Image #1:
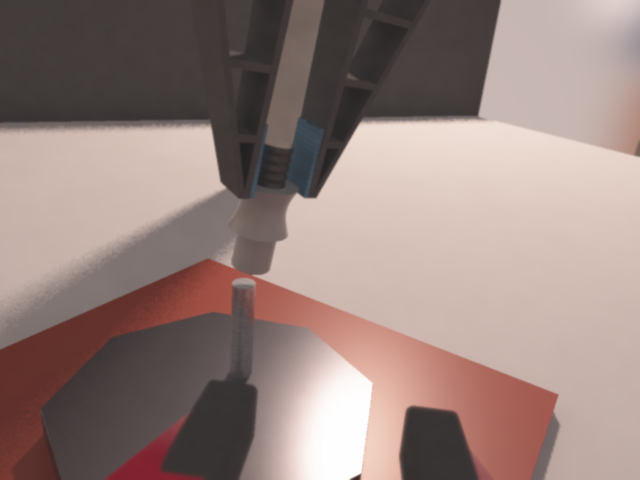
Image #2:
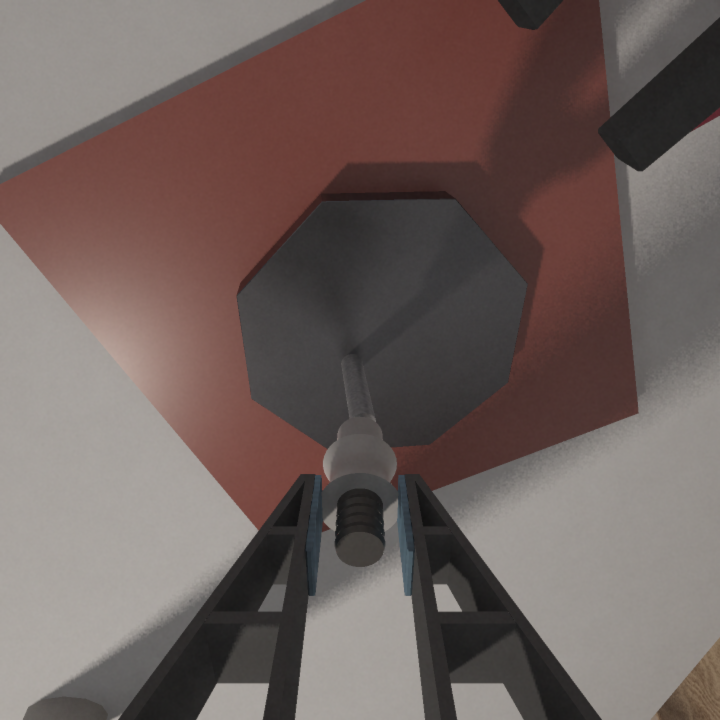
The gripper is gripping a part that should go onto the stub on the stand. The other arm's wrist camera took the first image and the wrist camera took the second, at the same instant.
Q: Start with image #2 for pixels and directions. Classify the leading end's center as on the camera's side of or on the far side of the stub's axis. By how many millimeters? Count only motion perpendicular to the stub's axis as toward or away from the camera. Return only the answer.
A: camera's side, 1.4 mm

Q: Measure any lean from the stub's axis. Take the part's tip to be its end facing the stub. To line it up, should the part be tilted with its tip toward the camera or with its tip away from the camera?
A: Tilt it 7° with its tip toward the camera.

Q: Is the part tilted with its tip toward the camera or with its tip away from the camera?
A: It's tilted 7° with its tip away from the camera.

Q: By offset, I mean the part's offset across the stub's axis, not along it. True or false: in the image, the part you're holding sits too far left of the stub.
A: True

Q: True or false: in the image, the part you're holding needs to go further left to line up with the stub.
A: False
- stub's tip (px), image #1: (243, 283)
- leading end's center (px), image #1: (250, 265)
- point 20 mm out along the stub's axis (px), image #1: (245, 234)
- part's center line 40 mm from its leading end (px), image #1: (272, 163)
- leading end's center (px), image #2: (359, 435)
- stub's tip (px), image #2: (363, 423)
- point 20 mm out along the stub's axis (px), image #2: (371, 464)
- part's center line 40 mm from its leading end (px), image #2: (359, 526)
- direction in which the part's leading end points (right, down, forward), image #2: [0.00, -0.42, 0.91]
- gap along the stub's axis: 7.5 mm
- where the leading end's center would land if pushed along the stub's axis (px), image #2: (357, 421)
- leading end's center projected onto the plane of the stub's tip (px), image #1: (250, 283)

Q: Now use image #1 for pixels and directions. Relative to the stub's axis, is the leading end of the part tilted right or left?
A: left
